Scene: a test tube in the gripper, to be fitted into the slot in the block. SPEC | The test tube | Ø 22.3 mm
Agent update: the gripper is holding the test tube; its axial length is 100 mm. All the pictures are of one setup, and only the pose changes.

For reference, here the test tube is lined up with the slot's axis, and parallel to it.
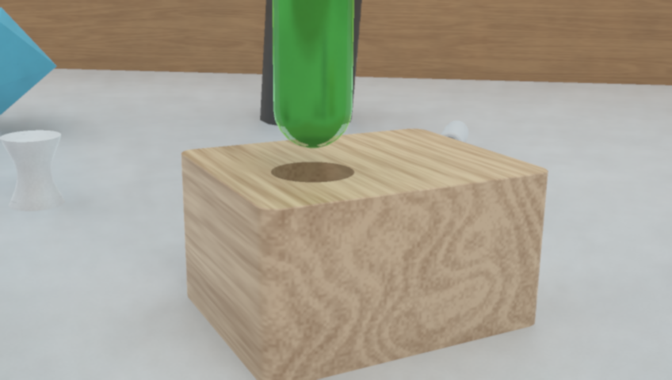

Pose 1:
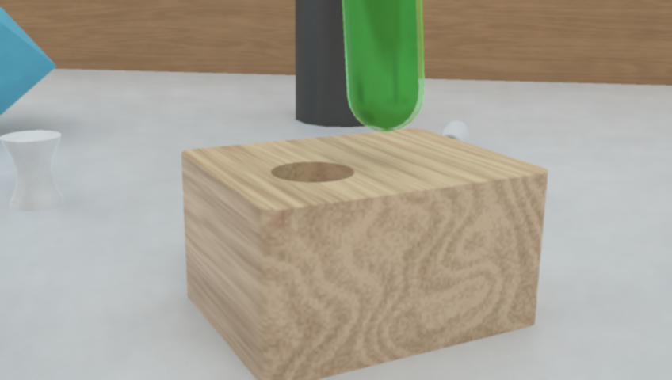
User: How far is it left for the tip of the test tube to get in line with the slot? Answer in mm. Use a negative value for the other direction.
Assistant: 21.6
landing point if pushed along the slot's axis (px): (386, 168)
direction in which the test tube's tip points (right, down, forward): [0.06, 0.97, 0.25]
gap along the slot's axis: 11.6 mm

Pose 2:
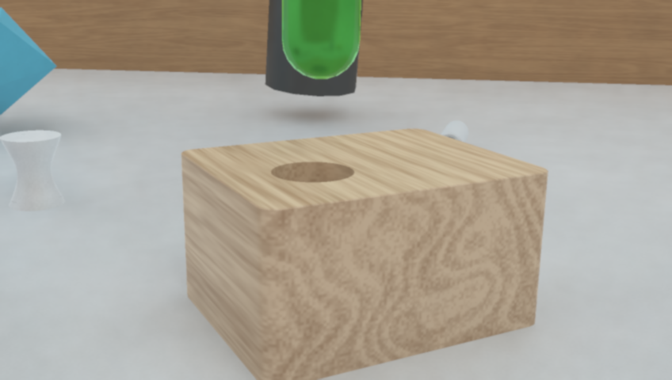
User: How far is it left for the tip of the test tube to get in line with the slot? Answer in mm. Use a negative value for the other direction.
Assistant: 2.1
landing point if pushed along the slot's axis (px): (320, 166)
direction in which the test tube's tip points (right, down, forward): [-0.02, 0.97, 0.24]
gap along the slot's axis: 26.4 mm

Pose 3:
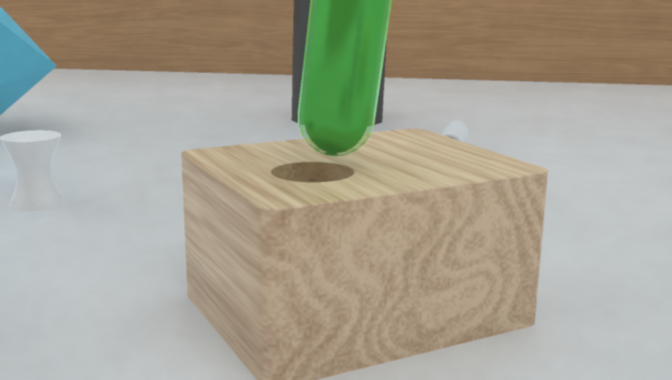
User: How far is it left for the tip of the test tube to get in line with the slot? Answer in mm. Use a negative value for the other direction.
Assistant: 5.4
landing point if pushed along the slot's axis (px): (331, 168)
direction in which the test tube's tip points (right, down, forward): [-0.13, 0.95, 0.29]
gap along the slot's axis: 4.4 mm

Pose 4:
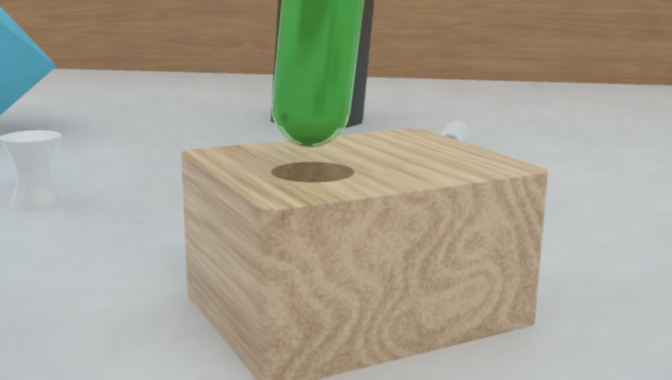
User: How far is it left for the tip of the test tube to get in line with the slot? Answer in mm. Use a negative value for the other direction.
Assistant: -1.8
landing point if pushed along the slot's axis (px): (306, 171)
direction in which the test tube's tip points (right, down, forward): [-0.12, 0.95, 0.29]
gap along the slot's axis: 7.6 mm
